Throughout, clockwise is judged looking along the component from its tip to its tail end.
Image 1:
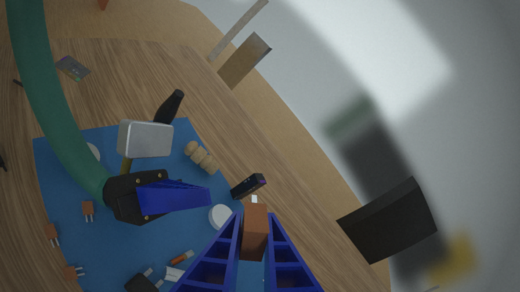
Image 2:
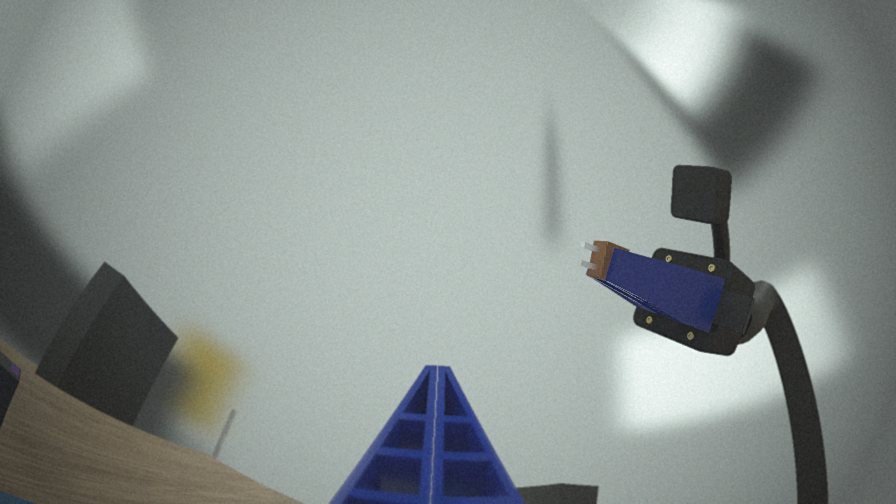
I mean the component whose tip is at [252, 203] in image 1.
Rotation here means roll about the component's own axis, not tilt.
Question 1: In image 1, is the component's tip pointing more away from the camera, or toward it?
Away
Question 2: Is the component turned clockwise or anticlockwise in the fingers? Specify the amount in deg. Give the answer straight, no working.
Anticlockwise, 6 deg
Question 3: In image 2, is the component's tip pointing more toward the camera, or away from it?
Toward
